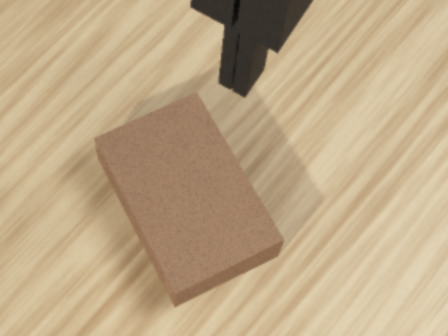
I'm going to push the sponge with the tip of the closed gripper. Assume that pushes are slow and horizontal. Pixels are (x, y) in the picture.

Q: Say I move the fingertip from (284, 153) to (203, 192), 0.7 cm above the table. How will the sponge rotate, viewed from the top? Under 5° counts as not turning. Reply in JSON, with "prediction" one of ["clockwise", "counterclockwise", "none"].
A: {"prediction": "none"}
